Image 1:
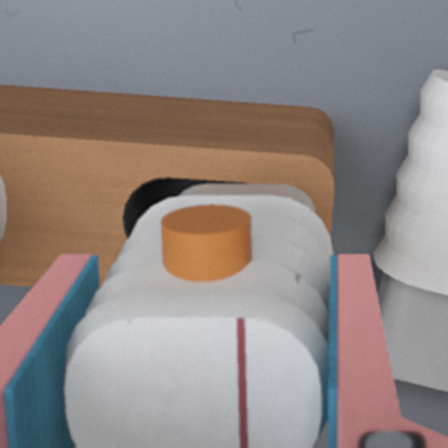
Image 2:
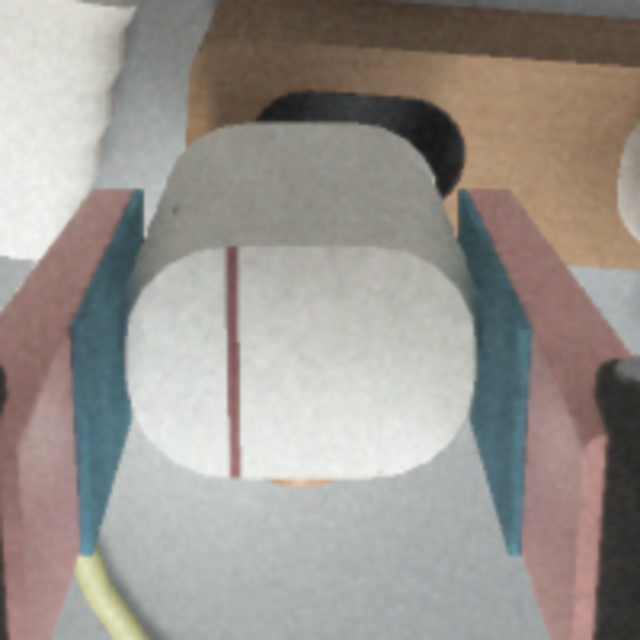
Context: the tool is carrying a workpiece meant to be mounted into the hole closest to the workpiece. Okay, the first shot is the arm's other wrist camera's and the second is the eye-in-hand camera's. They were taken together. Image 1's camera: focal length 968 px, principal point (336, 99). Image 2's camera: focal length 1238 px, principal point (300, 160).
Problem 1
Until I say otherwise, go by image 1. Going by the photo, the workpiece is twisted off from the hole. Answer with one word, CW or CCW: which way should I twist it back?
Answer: CW
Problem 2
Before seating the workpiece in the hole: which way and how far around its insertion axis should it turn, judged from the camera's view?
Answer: clockwise 4°
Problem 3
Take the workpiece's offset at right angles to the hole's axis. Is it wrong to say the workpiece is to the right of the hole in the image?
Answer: No
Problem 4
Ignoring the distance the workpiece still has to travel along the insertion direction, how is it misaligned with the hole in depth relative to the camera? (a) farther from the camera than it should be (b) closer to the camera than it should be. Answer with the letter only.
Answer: b
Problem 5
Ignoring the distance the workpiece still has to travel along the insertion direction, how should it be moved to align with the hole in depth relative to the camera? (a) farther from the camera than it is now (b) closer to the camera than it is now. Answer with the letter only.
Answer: a
